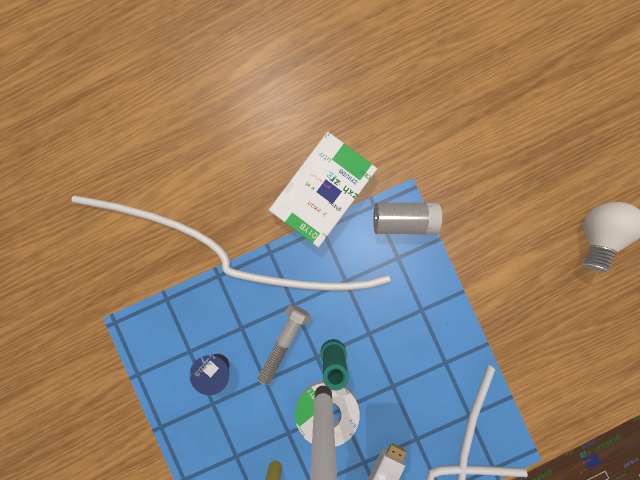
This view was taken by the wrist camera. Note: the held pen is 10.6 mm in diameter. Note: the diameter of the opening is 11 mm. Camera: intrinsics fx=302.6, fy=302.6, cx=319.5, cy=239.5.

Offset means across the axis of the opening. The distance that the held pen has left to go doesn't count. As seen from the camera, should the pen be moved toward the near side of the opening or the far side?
far
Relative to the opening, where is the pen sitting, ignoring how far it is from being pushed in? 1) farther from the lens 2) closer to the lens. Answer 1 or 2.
2
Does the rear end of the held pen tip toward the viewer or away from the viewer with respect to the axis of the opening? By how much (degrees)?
0 degrees
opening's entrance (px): [335, 377]
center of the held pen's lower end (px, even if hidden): [323, 393]
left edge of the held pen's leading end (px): [316, 393]
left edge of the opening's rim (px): [327, 378]
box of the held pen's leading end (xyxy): [316, 386, 330, 400]
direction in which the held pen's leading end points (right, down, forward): [0.01, 0.01, 1.00]
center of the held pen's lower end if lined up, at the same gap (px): [337, 398]
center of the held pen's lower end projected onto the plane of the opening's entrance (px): [323, 373]
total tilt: 0 degrees
